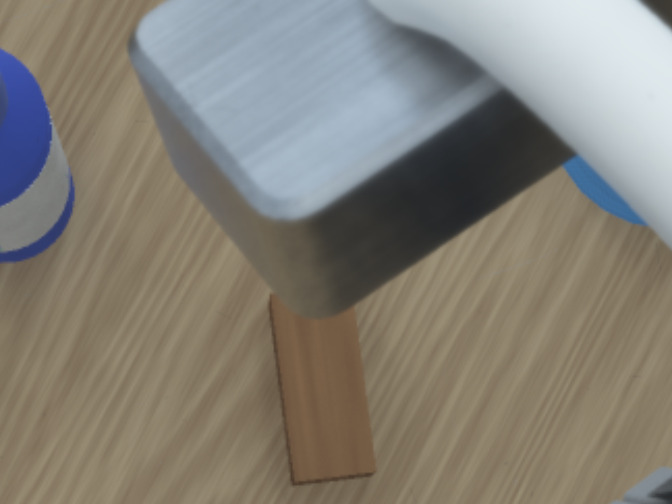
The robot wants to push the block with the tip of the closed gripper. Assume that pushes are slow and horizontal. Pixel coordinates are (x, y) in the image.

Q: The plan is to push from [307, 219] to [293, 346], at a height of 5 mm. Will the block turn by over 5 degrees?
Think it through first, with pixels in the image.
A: In the image, it goes mostly down.
The center of mass is at [321, 386].
The push's line passes left of the center of mass.
Pushing down, left of the center of mass, turns it counterclockwise.
Answer: Yes.
